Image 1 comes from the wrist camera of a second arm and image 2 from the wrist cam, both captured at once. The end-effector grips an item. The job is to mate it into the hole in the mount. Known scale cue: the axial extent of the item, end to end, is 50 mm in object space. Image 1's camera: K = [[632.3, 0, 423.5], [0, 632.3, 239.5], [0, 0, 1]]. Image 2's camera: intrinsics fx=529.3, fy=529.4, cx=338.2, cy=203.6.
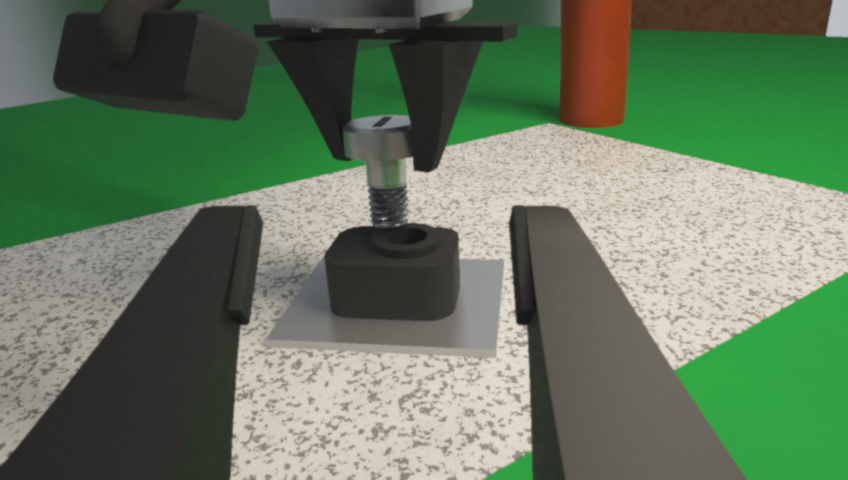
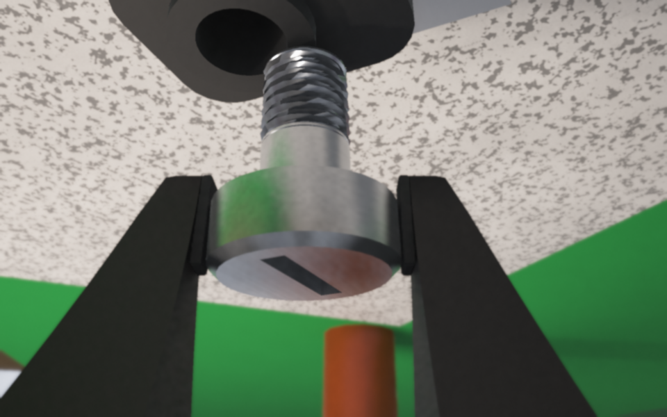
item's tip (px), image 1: (389, 222)
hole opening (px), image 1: (406, 235)
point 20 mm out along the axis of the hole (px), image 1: (403, 196)
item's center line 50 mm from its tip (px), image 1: (382, 121)
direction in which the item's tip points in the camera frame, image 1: [0.05, 0.93, 0.36]
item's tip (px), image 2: (305, 72)
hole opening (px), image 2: (242, 44)
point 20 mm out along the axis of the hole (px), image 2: (233, 115)
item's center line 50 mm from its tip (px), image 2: (305, 277)
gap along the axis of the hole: 2 mm
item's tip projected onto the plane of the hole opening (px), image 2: (306, 65)
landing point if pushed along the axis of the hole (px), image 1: (390, 226)

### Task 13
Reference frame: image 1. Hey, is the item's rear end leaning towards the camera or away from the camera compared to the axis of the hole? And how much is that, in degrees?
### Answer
away, 2.7°

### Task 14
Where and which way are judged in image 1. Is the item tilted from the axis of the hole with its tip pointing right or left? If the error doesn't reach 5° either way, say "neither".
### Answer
neither

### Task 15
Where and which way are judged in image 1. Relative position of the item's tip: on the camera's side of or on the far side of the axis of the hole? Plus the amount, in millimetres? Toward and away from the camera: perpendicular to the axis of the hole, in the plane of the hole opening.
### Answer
far side, 14 mm

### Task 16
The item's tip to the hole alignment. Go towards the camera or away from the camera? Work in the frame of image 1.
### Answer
towards

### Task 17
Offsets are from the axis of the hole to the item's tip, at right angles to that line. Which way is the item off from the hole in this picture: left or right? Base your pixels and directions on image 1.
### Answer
left

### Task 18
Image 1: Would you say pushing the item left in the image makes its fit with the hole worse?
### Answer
Yes

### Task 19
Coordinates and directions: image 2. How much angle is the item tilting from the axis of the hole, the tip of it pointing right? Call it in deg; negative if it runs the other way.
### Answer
-1.7
